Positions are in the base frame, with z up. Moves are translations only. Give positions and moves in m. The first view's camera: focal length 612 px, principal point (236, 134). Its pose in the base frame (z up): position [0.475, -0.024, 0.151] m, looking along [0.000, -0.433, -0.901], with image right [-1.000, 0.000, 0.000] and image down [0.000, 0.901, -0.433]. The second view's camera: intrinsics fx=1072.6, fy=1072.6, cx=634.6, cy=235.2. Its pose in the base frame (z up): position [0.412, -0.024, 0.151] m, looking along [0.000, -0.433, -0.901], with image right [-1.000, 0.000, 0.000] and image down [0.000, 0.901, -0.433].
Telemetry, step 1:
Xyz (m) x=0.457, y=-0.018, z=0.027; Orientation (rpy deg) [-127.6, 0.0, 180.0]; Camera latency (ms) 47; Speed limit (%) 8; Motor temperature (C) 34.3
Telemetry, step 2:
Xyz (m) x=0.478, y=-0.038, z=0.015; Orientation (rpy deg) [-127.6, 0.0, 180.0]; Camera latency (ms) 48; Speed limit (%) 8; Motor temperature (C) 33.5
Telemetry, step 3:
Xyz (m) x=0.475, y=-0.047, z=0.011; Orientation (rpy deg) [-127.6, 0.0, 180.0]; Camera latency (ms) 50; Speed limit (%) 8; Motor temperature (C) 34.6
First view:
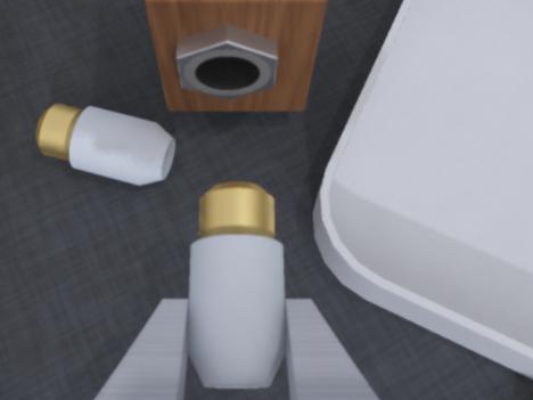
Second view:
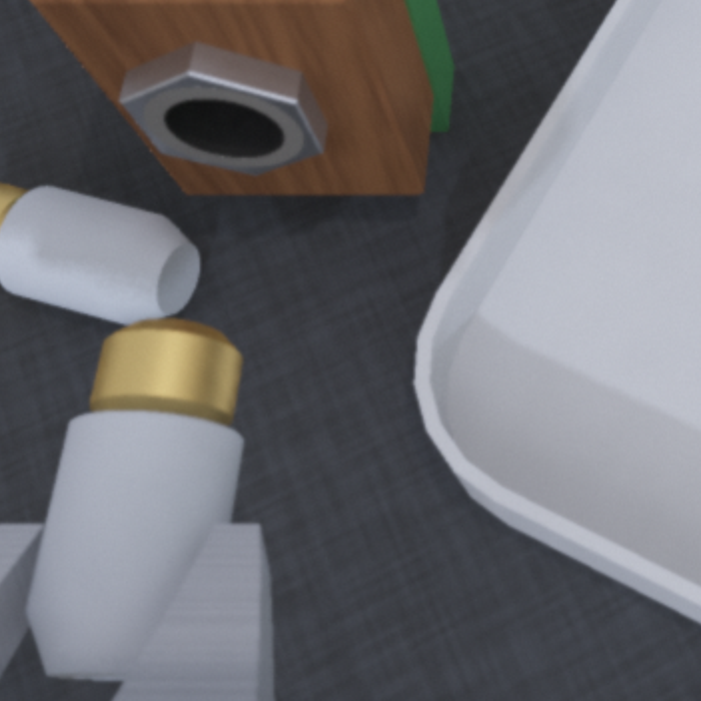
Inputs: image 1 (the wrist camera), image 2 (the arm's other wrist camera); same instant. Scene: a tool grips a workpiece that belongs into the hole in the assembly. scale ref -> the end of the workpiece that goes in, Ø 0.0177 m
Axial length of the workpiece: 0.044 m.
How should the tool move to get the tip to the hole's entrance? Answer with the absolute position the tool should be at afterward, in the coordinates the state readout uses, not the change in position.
x=0.478, y=-0.085, z=0.003

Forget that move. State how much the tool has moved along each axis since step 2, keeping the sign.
x=-0.003, y=-0.009, z=-0.004

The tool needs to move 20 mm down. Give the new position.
x=0.475, y=-0.047, z=-0.009
